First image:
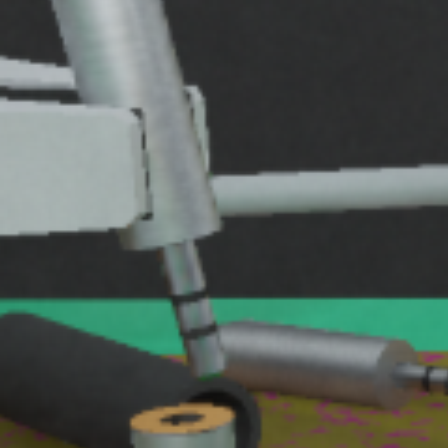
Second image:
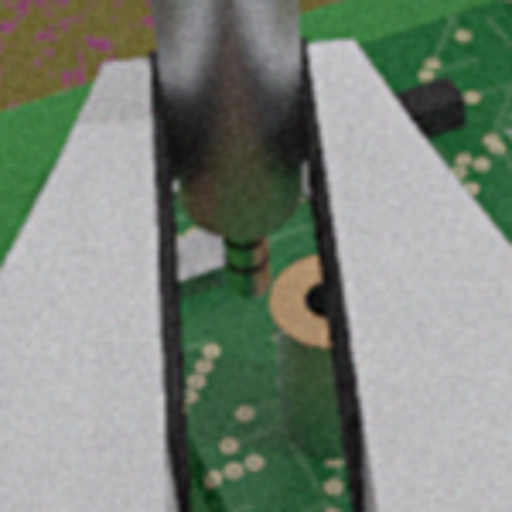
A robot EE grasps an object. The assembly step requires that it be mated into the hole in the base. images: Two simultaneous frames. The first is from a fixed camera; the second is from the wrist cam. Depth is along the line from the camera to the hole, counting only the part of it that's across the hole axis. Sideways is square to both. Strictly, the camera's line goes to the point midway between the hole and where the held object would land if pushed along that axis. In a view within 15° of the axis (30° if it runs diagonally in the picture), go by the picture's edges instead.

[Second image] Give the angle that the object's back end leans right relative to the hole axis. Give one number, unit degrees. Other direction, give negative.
+1
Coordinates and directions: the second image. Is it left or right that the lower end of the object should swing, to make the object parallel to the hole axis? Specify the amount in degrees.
Right, 1 degree
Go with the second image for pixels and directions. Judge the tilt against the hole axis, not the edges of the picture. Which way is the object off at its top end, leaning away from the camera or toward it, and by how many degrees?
Toward the camera, 11°
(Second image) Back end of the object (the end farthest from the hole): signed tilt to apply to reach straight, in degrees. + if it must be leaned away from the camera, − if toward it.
11°
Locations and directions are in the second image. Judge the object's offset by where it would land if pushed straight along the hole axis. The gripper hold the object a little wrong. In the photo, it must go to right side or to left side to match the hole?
Right side
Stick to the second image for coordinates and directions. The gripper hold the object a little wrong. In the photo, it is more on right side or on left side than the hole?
Left side
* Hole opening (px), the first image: (182, 419)
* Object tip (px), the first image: (211, 376)
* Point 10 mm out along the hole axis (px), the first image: (173, 317)
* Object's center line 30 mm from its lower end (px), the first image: (127, 74)
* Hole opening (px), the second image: (329, 299)
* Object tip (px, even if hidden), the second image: (249, 283)
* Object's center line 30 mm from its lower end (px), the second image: (228, 50)
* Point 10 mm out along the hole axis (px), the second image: (324, 213)
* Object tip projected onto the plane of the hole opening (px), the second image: (251, 304)
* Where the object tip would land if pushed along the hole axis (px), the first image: (213, 401)
